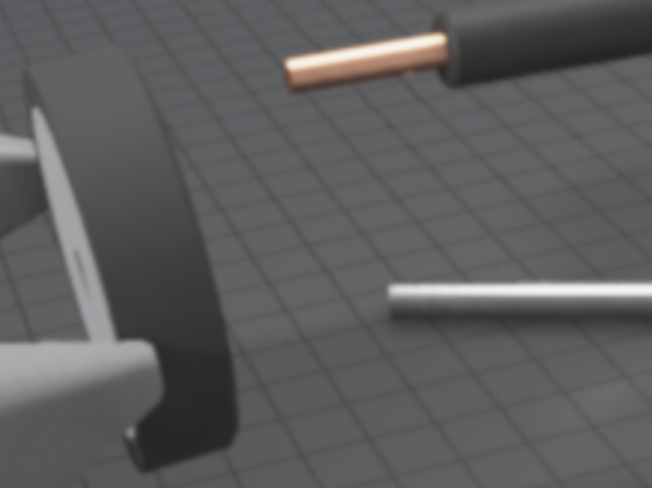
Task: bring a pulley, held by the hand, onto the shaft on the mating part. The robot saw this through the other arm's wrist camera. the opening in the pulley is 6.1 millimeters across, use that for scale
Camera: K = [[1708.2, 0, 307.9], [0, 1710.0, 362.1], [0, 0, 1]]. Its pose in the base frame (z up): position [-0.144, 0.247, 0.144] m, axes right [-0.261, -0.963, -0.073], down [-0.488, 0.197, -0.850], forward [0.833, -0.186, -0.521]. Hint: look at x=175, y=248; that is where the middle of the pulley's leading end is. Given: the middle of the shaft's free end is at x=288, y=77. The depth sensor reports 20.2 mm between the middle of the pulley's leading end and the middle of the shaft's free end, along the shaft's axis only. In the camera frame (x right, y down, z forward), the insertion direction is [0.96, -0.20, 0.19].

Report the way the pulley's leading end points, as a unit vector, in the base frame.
[0.05, -1.00, 0.07]
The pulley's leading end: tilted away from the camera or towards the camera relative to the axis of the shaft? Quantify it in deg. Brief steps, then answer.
If it were straight, the pulley would be seen about 83° from end-on
It's seen about 82° from end-on
Its rear end leans 83 - 82 = 1° towards the camera, so its leading end points away from the camera
So: away, 1°
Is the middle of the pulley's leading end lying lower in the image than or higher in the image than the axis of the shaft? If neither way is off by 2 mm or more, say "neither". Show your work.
Leading end at x=175, y=248, shaft at x=288, y=77
Gap along the axis ≈ 20.2 mm
Pushed straight on, it lands at x=352, y=214
Its miss has a component of 145.8 px down in the image
Scale that way ≈ 8.64 px/mm
Offset = 145.8 / 8.64 = 16.9 mm
So: lower
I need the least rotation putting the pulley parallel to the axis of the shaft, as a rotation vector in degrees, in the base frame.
[4, 0, -3]
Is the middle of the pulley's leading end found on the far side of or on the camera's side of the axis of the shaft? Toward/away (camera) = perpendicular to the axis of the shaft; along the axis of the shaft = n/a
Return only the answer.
camera's side
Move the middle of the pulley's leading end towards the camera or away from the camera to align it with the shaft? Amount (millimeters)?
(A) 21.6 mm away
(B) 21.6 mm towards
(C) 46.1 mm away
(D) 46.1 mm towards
A
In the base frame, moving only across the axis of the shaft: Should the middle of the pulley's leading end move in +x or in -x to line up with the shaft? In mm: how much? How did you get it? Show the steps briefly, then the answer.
Move down in the image ≈ -16.9 mm, along [-0.42, 0.00, -0.91]
Move away from the camera ≈ 21.6 mm, along [0.91, 0.00, -0.42]
x: -16.9 × -0.42 + 21.6 × 0.91 = 26.8 mm
So: +x, 26.8 mm
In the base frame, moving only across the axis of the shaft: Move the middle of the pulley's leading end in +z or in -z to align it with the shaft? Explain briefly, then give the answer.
Move down in the image ≈ -16.9 mm, along [-0.42, 0.00, -0.91]
Move away from the camera ≈ 21.6 mm, along [0.91, 0.00, -0.42]
z: -16.9 × -0.91 + 21.6 × -0.42 = 6.3 mm
So: +z
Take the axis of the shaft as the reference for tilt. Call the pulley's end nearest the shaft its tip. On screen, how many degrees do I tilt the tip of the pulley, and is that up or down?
5°, down
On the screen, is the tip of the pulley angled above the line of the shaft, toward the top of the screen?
Yes
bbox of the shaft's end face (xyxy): [283, 60, 292, 95]
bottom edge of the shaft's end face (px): x=291, y=95
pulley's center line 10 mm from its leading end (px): x=86, y=273
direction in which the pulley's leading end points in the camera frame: [0.94, -0.28, 0.19]
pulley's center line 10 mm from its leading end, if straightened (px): x=85, y=265
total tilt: 5°
